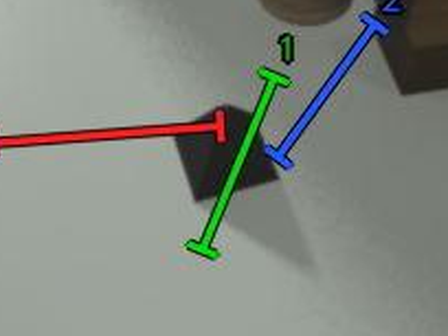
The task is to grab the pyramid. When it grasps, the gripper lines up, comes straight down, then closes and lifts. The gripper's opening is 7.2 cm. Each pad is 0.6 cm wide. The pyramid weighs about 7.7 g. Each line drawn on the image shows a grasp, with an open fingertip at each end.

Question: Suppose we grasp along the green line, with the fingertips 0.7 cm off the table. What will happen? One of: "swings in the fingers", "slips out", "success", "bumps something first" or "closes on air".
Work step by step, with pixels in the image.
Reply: Open fingertips: (202, 249) and (274, 77)
Way in: clear.
The fingers overlap it by 1.7 cm from their tips.
They meet a corner or a slope.
That's too steep for friction to hold.
Answer: slips out
